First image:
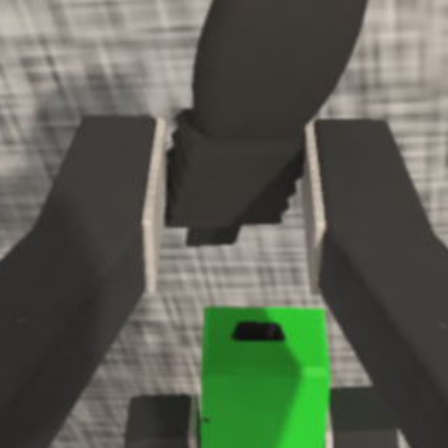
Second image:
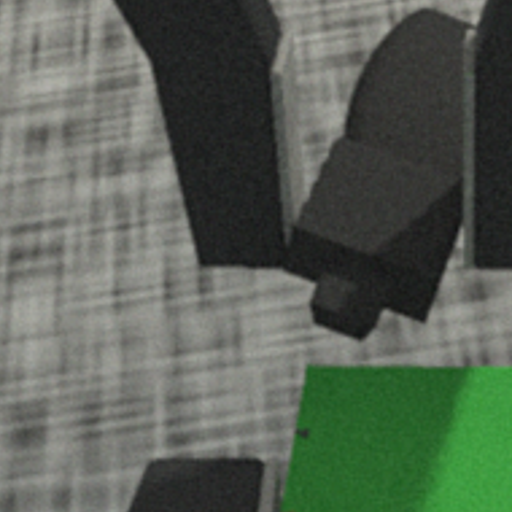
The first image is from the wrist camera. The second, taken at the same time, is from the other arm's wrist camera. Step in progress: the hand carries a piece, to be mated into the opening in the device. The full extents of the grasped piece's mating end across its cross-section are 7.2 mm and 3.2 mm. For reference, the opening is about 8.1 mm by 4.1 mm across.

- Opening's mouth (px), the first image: [258, 331]
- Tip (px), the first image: [208, 237]
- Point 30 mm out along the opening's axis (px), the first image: [264, 162]
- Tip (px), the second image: [339, 324]
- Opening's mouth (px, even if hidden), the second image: [403, 429]
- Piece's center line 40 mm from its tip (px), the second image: [444, 77]
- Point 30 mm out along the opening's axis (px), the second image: [418, 251]
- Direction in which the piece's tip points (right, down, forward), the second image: [-0.26, 0.78, -0.57]
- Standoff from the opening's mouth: 17.1 mm
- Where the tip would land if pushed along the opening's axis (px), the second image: [323, 432]
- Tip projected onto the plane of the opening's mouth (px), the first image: [208, 328]
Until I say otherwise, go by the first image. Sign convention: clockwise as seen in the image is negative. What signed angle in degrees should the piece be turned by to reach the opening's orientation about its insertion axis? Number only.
-16
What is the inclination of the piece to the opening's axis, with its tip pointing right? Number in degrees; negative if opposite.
-13
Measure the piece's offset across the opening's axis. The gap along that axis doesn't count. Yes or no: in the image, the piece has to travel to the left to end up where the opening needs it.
No
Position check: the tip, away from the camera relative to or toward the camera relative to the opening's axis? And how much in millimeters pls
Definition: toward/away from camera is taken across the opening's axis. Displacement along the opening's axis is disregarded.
Away, 0.5 mm
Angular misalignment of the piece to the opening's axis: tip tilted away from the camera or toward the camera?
Away
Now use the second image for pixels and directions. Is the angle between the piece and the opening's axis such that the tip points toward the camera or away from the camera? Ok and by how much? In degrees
Away, 14°
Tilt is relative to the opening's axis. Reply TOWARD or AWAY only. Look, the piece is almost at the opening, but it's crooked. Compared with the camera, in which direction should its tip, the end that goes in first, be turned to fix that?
TOWARD
